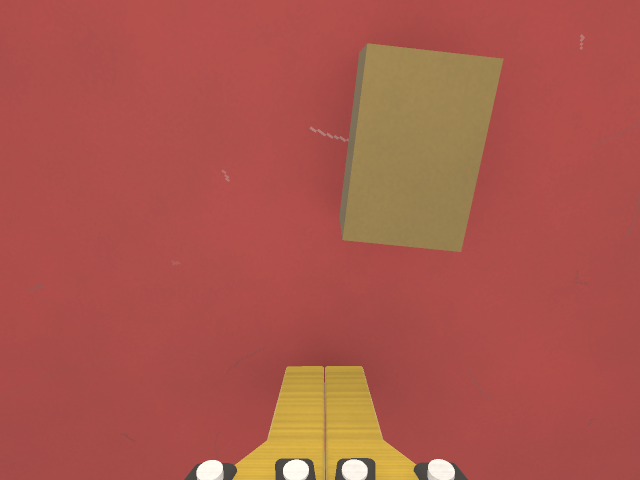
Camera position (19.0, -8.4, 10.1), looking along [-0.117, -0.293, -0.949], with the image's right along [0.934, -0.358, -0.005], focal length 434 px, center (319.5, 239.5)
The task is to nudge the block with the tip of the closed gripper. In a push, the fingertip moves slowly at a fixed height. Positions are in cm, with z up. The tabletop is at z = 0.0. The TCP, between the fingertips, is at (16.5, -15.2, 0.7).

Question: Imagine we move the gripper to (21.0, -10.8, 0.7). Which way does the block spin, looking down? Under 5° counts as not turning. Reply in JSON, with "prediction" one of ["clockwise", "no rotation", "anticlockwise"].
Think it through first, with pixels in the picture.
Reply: The push goes from (324, 393) to (447, 172).
In the picture, it goes mostly up.
The center of mass is at (408, 149).
The push's line passes right of the center of mass.
Pushing up, right of the center of mass, turns it counterclockwise.
Answer: {"prediction": "anticlockwise"}

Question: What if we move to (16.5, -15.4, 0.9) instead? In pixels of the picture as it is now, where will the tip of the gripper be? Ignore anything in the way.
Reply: (327, 406)
